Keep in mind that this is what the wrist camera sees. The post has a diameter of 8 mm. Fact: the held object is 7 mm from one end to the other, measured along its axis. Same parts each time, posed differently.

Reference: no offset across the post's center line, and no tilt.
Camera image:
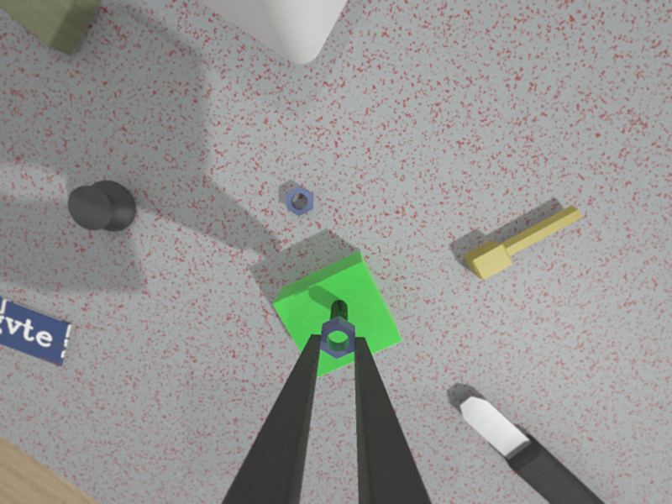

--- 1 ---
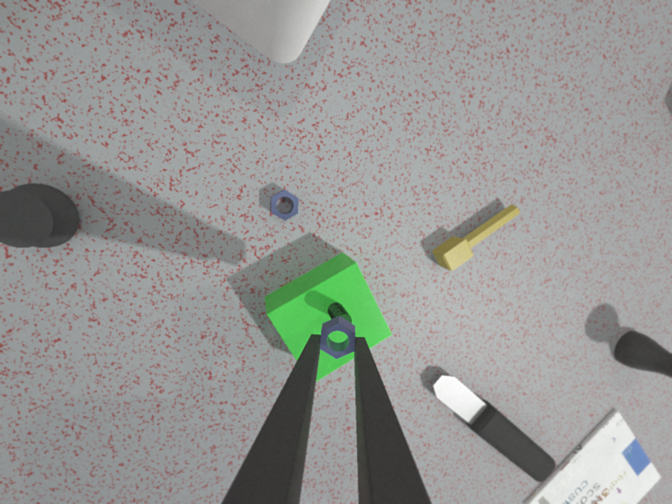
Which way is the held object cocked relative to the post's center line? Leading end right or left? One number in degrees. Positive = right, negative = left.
17
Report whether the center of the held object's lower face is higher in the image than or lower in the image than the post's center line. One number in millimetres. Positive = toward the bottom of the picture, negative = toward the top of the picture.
-1.5
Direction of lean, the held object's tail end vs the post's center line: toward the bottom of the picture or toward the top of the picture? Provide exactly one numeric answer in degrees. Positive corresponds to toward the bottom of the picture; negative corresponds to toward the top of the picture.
0
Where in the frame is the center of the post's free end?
(343, 322)
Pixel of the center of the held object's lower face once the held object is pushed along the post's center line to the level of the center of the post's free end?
(331, 320)

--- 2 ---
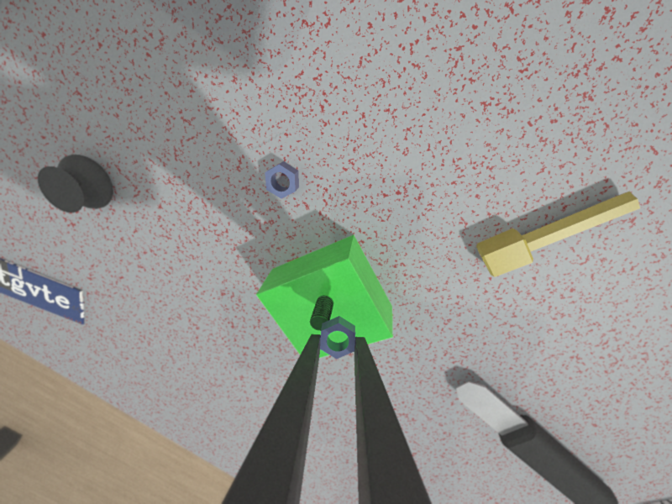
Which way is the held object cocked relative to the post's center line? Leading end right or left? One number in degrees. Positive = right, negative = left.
-3
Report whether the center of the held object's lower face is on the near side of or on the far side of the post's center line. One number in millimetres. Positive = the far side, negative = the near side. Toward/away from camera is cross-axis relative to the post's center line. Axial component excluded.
0.2
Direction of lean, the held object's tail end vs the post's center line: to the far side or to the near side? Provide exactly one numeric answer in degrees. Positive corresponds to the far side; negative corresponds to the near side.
-16
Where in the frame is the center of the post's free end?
(318, 323)
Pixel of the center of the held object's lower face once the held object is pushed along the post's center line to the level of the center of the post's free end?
(338, 329)

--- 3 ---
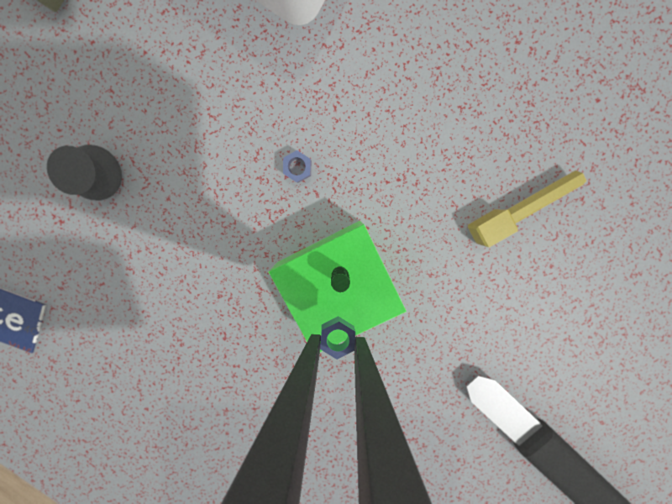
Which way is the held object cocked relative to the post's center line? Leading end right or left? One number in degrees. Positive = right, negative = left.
-2
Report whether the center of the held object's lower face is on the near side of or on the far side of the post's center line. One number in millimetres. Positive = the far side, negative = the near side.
19.2
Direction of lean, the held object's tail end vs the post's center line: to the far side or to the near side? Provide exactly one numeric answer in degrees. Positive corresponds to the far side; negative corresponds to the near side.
-3
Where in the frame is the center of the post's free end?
(340, 283)
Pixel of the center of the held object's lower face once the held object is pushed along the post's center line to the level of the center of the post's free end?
(337, 328)

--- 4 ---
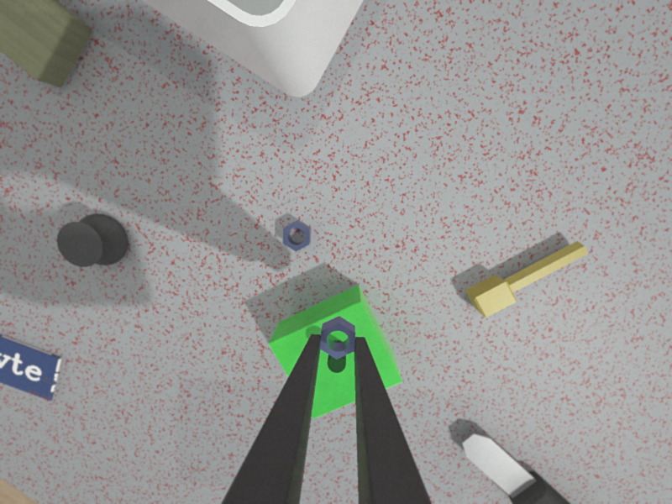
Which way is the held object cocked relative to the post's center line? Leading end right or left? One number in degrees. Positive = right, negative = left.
0
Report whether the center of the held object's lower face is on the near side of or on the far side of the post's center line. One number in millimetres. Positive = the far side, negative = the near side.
-15.9
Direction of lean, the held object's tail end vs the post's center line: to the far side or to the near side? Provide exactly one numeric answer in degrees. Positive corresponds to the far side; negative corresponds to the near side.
0
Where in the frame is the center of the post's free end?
(336, 365)
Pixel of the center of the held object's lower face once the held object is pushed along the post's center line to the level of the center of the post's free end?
(338, 329)

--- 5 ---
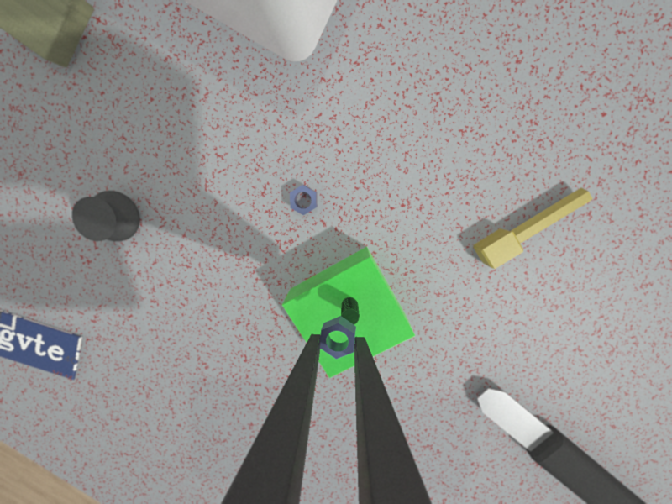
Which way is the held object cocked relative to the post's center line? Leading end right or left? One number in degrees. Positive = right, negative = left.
6
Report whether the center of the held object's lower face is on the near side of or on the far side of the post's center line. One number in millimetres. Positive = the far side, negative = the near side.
2.0
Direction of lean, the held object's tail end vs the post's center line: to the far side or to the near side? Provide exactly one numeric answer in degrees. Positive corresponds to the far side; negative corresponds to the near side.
0
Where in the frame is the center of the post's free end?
(350, 317)
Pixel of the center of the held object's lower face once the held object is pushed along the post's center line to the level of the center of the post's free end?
(339, 321)

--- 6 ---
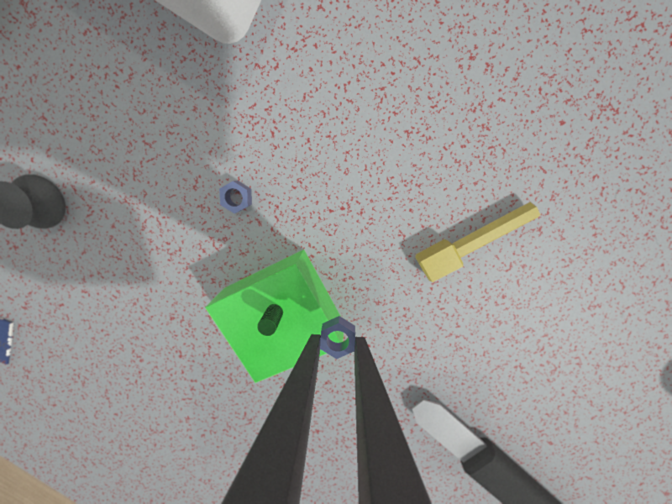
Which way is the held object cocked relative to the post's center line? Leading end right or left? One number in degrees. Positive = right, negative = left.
0
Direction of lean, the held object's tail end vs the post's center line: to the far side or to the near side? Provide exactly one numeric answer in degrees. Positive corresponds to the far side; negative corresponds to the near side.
-4
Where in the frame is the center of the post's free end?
(266, 327)
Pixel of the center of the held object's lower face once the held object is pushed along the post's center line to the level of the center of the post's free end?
(338, 330)

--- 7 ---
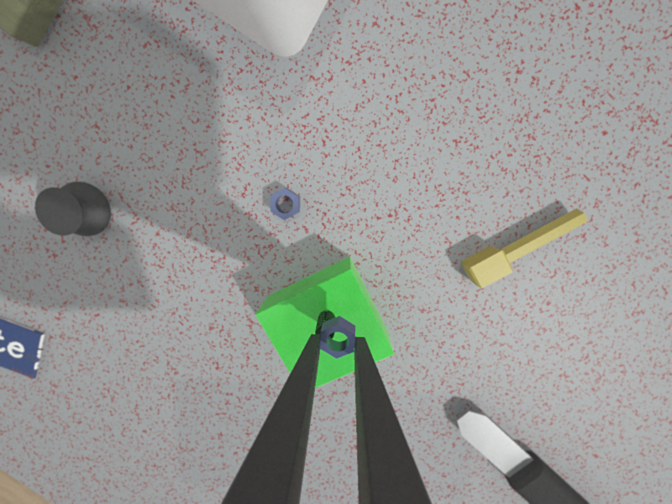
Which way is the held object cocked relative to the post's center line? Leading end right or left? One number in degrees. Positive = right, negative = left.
3
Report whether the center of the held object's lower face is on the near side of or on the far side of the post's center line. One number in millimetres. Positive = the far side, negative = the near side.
-1.6
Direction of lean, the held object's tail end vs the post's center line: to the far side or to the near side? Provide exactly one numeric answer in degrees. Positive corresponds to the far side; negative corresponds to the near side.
5
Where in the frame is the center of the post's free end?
(324, 333)
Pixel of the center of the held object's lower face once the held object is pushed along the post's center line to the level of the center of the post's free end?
(338, 331)
